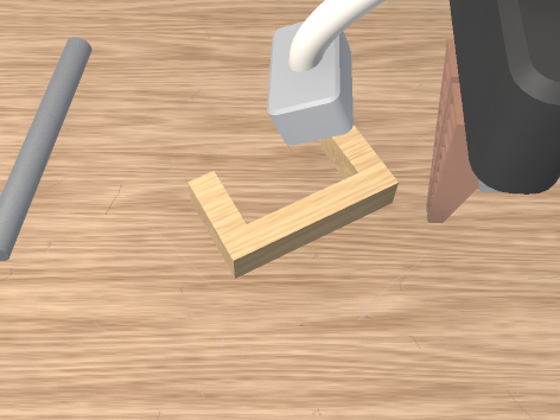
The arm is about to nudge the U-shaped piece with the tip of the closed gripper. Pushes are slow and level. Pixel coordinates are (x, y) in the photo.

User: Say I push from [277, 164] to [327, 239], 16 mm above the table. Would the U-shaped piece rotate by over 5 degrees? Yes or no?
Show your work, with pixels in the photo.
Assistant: In the photo, it goes mostly down.
The center of mass is at [299, 202]. Projected to the push's height, it's at [299, 197].
The push's line passes through the center of mass.
Pushing down, through the center of mass, slides it with almost no turn.
Answer: No
